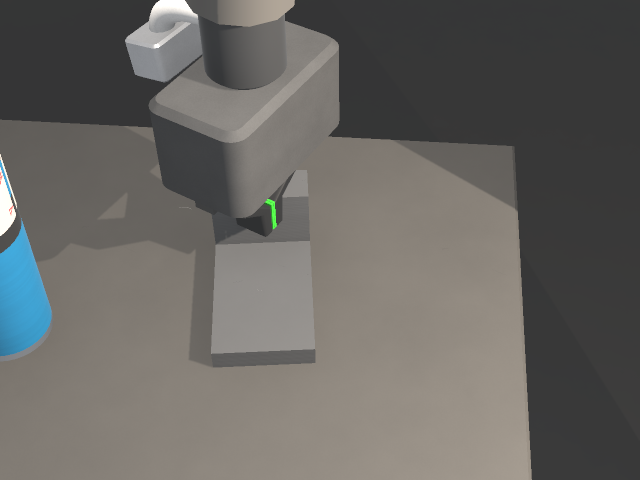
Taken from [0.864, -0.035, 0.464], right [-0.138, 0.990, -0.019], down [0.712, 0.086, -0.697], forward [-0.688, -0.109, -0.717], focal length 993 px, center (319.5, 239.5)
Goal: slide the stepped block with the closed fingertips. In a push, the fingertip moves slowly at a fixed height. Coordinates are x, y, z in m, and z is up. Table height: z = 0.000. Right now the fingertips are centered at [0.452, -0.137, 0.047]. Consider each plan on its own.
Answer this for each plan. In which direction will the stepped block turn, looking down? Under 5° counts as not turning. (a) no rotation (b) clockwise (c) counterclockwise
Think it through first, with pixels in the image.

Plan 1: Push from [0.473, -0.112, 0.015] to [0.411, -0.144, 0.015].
Center of mass: [262, 255]
Path: [297, 285] to [262, 211]
Looking along the push, its line passes 0.012 m right of the center of mass.
Pushing on the right turns it counterclockwise.
Answer: c

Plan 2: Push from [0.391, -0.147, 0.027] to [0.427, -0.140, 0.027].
Center of mass: [262, 255]
Path: [263, 176] to [263, 215]
Looking along the push, its line passes 0.001 m left of the center of mass.
That leaves almost no lever to turn it.
Answer: a
